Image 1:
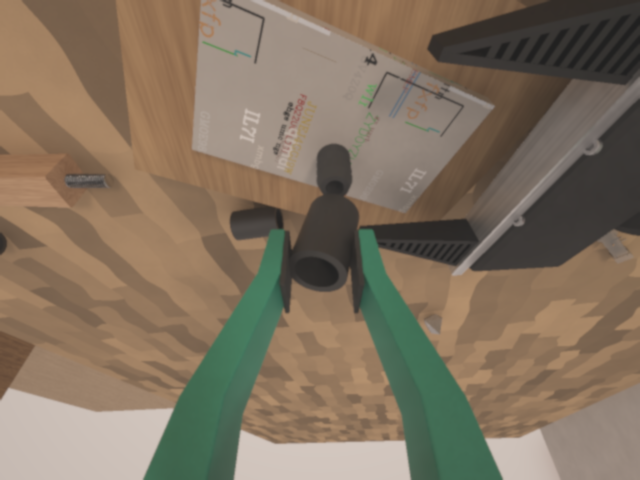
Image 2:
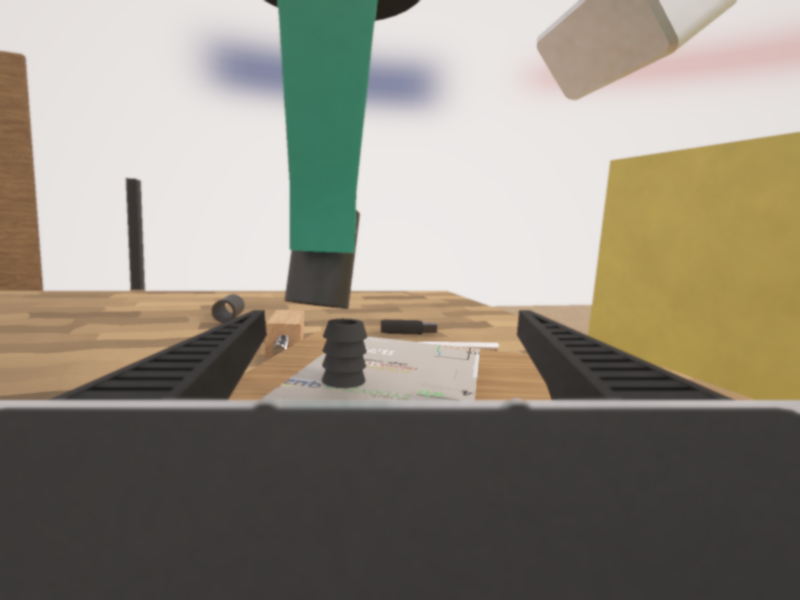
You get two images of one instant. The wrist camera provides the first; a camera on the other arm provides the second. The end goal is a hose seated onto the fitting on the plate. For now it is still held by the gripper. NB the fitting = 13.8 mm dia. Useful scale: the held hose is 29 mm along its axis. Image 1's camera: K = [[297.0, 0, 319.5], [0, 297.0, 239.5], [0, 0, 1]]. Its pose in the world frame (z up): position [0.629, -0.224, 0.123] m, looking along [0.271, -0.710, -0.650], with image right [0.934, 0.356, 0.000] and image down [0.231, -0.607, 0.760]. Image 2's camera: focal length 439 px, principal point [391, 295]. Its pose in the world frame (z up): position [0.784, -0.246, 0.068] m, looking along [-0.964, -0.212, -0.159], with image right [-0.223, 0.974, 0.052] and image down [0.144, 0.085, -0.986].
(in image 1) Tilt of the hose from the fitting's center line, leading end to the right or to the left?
Right
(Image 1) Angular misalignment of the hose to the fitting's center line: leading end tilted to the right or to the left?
Right
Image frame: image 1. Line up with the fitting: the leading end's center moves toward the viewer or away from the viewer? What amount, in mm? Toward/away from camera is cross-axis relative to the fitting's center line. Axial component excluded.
8.8 mm toward
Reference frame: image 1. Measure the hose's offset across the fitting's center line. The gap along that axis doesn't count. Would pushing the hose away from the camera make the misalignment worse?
Yes
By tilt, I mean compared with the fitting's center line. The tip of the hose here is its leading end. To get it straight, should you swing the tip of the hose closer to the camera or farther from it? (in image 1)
closer
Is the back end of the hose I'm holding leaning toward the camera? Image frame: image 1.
Yes.
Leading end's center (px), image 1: [334, 214]
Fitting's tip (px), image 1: [334, 188]
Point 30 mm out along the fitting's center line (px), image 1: [338, 252]
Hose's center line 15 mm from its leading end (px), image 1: [326, 241]
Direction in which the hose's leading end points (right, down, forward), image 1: [0.22, -0.67, 0.70]
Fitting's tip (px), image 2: [345, 322]
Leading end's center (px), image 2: [316, 305]
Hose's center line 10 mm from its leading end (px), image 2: [321, 272]
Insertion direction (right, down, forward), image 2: [-0.05, 0.99, 0.16]
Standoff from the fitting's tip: 5.0 mm
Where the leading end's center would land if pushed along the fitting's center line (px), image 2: [316, 321]
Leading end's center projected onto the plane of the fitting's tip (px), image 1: [333, 205]
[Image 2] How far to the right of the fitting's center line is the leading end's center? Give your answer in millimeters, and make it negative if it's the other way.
-8.8
